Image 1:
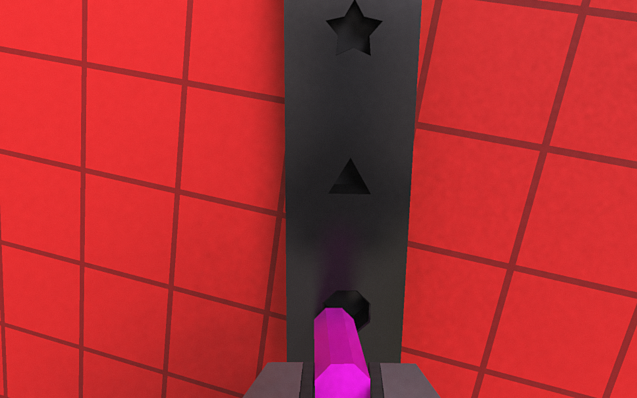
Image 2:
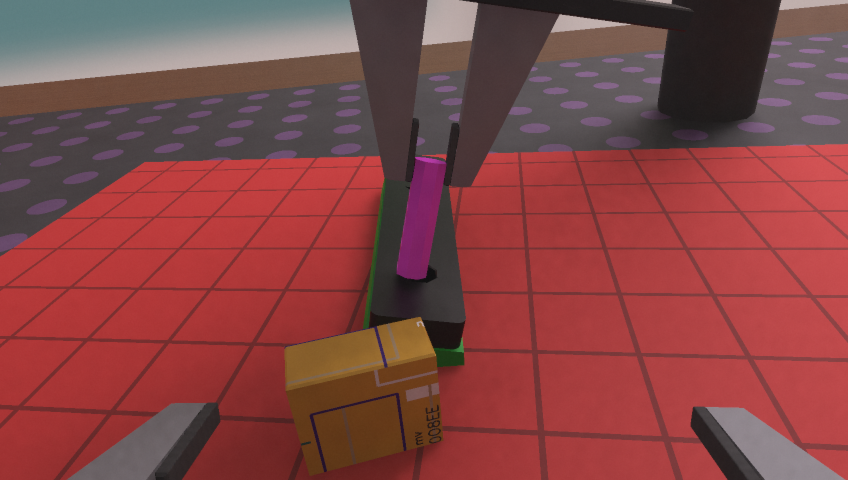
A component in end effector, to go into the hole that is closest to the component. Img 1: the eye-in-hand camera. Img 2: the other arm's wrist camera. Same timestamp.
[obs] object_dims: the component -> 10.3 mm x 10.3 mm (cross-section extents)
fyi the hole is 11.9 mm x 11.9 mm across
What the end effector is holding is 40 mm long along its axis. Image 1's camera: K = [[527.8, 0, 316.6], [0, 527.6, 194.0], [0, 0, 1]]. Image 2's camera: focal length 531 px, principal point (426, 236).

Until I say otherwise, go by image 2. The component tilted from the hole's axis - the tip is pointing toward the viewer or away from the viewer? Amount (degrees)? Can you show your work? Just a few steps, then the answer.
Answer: If it were straight, the component would be seen about 57° from end-on
It's seen about 70° from end-on
Its tail end leans 70 - 57 = 13° away from the viewer, so its tip points toward the viewer
Answer: toward, 13°

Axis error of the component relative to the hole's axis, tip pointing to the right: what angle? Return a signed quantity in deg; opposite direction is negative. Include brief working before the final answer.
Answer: Tip at (411, 273)
30 mm back along its center line: (425, 191)
If it were straight, that would be at (421, 197)
The difference has a component of 2.6 px to the right
At about 3.01 px/mm, that's 2.6 / 3.01 = 0.9 mm
Its tail end leans asin(0.9 / 30) = 2° that way, so its tip points to the left
Answer: -2

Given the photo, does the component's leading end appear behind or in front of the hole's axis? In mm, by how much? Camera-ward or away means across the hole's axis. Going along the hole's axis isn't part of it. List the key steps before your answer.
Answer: Image 2: tip at (411, 273), hole at (419, 272)
Image 1: tip at (333, 327), hole at (346, 312)
Let g be the gap along the axis, d the offset away from image 2's camera, and s the offset to the right in image 2
s ≈ -2.9 mm
In image 2 it looks -1.0 mm out along the axis: 0.84 g + 0.55 d = -1.0
In image 1 it looks 3.8 mm out along the axis: 0.47 g - 0.87 d + 0.11 s = 3.8
Solving: g = 1.4 mm, d = -4.0 mm
Answer: in front, 4.0 mm
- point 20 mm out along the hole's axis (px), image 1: (347, 355)
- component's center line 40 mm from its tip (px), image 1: (342, 390)
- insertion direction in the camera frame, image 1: [0.04, -0.27, 0.96]
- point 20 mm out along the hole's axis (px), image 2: (426, 223)
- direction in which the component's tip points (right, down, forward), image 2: [-0.17, 0.95, 0.27]
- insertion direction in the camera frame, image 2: [-0.13, 0.86, 0.49]
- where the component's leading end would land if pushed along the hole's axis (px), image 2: (410, 276)
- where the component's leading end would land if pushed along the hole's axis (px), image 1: (333, 324)

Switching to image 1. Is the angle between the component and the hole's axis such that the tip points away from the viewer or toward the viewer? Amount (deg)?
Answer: away, 13°
